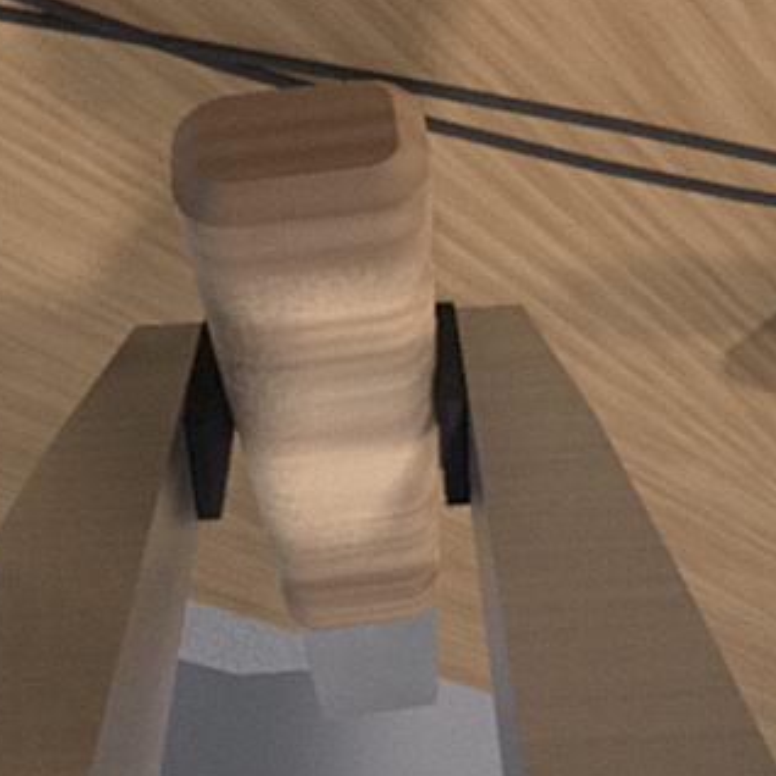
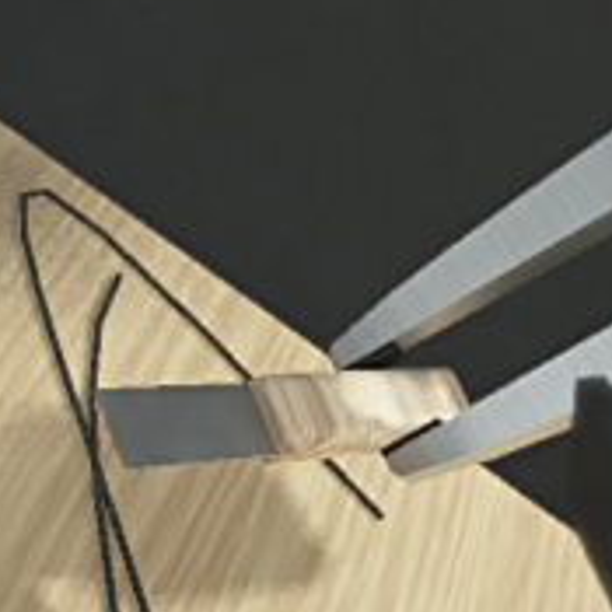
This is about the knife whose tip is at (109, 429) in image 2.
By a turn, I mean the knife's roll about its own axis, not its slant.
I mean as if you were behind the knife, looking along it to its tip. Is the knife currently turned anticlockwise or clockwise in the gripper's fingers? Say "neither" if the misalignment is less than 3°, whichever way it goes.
Anticlockwise
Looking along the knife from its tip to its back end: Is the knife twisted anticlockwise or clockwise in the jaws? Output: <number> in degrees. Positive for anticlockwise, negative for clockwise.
-5
